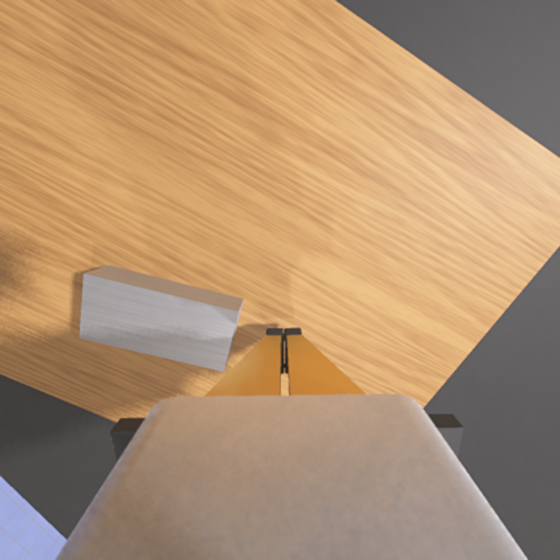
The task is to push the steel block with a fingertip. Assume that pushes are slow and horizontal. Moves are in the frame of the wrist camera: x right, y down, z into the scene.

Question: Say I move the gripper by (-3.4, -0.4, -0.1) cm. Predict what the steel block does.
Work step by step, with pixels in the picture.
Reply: The push goes from (283, 334) to (224, 326).
In the picture, it goes mostly left.
The center of mass is at (165, 317).
The push's line passes through the center of mass.
Pushing left, through the center of mass, slides it with almost no turn.
Answer: It slides along with almost no turn.

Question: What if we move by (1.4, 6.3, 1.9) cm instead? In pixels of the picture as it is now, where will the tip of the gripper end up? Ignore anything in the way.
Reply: (305, 426)
